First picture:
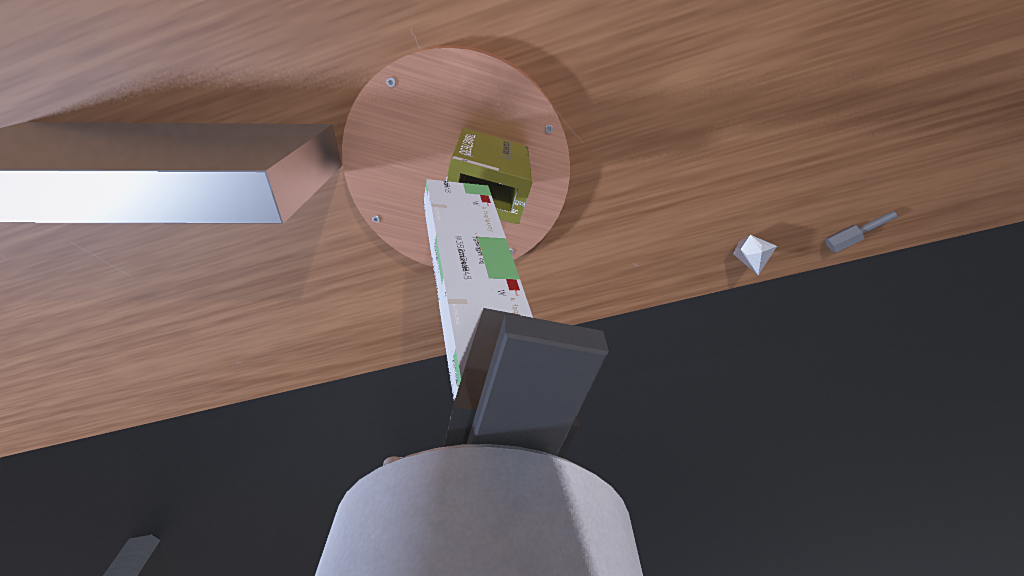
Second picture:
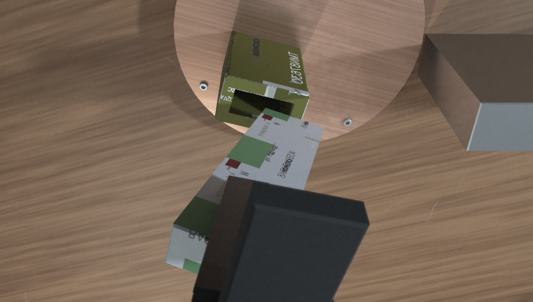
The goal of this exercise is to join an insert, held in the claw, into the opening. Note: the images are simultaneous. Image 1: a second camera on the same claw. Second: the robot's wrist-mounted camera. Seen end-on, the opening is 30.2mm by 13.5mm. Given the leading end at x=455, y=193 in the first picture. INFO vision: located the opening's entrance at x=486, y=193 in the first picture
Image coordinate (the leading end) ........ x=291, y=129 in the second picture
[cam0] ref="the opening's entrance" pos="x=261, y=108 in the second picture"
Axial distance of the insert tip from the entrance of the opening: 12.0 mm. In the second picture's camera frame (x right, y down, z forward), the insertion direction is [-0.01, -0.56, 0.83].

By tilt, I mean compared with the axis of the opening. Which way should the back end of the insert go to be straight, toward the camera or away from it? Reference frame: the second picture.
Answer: Away from the camera, by 14°.
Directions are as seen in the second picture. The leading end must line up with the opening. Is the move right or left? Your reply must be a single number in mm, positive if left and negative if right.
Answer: 13.8
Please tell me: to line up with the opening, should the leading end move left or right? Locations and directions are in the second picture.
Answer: left
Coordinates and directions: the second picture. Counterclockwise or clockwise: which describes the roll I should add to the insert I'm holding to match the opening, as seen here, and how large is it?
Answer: Clockwise, 2°.
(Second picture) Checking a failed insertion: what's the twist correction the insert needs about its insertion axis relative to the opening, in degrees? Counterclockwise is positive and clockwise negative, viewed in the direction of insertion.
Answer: -2°
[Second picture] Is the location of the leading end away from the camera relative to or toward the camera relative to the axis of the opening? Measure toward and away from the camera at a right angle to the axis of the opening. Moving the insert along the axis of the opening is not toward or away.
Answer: away
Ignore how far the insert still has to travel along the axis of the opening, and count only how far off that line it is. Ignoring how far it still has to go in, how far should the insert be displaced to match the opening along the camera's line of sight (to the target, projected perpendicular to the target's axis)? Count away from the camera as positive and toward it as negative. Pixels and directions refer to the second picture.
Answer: -5.7 mm
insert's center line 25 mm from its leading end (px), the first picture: x=463, y=225
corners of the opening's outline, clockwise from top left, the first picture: x=460, y=173, x=518, y=188, x=511, y=212, x=454, y=197
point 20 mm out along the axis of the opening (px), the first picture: x=484, y=209
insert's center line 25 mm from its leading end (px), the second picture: x=281, y=147
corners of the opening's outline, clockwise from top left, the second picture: x=235, y=88, x=295, y=103, x=286, y=126, x=228, y=112
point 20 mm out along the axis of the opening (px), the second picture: x=261, y=129
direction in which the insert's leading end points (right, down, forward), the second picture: [0.21, -0.35, 0.91]
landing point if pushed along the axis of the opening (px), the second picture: x=289, y=116
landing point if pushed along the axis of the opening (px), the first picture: x=458, y=184
